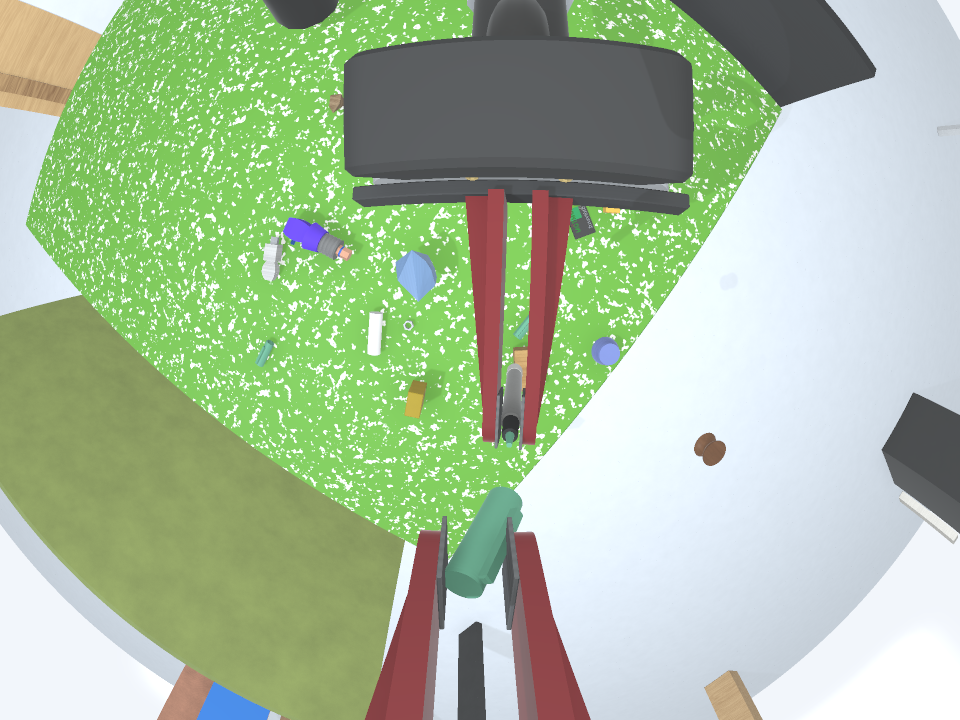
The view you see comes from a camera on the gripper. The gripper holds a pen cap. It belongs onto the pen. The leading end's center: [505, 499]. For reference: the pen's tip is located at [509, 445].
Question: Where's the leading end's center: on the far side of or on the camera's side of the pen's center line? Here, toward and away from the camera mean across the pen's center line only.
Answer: far side
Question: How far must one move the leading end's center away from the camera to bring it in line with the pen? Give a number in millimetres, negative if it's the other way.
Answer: -2
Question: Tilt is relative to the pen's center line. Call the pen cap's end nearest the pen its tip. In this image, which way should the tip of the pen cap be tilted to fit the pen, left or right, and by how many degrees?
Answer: Left, 15 degrees
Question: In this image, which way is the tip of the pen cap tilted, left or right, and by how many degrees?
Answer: Right, 15 degrees
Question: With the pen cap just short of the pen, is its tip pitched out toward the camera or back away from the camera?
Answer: Out toward the camera
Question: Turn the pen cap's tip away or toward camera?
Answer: away
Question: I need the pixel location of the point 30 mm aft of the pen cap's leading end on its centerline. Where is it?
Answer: [464, 578]
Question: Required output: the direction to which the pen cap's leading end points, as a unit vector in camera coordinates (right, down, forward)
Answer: [0.36, -0.36, 0.86]
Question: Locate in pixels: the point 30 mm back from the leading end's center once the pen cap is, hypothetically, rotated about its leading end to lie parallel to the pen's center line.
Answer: [498, 576]
